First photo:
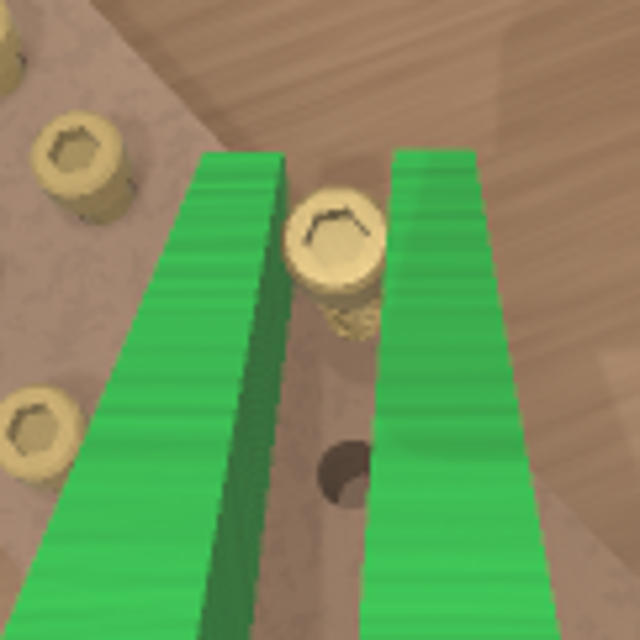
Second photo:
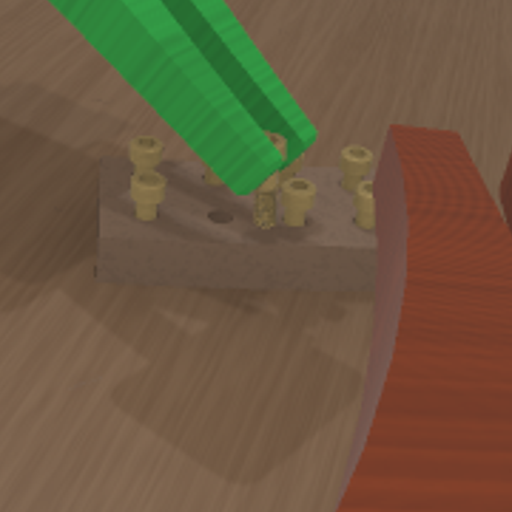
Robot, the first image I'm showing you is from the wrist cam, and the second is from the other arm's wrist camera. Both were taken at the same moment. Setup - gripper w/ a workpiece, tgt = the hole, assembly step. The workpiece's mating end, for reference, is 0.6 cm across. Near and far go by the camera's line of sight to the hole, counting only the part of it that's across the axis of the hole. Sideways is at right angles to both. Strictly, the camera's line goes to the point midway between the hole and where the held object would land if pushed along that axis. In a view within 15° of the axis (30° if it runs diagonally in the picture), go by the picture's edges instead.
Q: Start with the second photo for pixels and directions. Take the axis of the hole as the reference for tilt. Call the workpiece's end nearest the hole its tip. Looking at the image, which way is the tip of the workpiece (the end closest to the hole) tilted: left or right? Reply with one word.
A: right
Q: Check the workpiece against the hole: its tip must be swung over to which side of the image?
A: Left
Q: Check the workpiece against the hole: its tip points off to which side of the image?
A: Right
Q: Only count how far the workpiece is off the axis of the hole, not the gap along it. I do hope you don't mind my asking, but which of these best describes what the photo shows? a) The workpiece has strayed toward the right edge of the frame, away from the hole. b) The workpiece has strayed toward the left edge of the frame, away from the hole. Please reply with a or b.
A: a
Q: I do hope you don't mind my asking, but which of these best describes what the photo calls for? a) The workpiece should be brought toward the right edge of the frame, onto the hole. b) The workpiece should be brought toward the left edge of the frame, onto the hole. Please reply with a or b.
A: b
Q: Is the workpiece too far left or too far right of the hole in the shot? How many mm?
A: Right, 12 mm
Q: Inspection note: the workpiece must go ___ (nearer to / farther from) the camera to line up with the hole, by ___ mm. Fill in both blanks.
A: Farther from, 8 mm
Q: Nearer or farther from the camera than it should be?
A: nearer
